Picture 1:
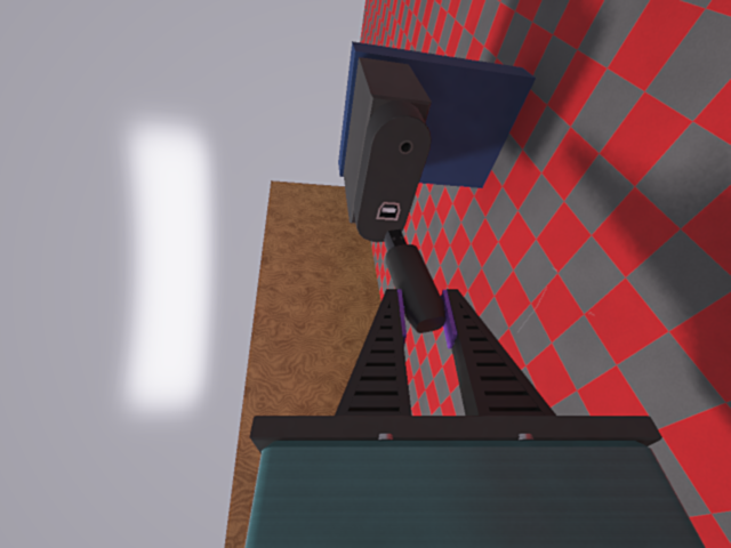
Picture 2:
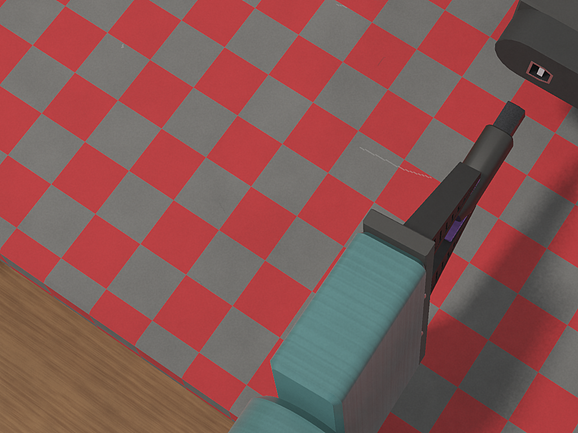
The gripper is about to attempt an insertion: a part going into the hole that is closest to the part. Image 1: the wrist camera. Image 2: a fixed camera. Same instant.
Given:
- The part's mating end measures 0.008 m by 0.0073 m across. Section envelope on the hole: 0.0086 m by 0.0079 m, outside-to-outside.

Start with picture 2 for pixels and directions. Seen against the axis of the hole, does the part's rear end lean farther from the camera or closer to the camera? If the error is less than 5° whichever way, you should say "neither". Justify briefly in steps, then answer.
If it were straight, the part would be seen about 64° from end-on
It's seen about 71° from end-on
Its rear end leans 71 - 64 = 7° farther from the camera, so its tip points closer to the camera
Answer: Farther

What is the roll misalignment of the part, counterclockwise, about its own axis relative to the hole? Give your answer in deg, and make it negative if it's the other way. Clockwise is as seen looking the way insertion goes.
8

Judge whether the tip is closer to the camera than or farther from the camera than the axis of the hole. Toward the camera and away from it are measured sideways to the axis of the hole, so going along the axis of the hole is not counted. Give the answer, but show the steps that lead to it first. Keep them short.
Picture 2: tip at (516, 108), hole at (539, 73)
Picture 1: tip at (393, 235), hole at (389, 211)
Let g be the gap along the axis, d the offset away from picture 2's camera, and s the offset to the right in picture 2
s ≈ -0.1 mm
In picture 2 it looks 15.5 mm out along the axis: 0.89 g + 0.46 d = 15.5
In picture 1 it looks -0.9 mm across the axis (right is positive): 0.88 d + 0.47 s = -0.9
Solving: g = 17.9 mm, d = -1.0 mm
Answer: Closer
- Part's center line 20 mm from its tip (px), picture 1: (407, 268)
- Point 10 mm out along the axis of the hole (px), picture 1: (392, 224)
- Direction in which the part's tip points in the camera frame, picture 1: [-0.21, -0.75, 0.63]
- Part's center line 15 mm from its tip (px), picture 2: (496, 141)
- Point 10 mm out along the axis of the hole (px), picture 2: (526, 93)
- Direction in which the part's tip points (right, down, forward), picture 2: [0.54, -0.83, 0.15]
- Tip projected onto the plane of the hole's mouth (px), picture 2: (540, 72)
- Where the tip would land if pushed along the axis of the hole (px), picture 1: (387, 211)

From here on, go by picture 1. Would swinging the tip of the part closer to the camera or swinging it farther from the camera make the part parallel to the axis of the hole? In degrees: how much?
3° farther
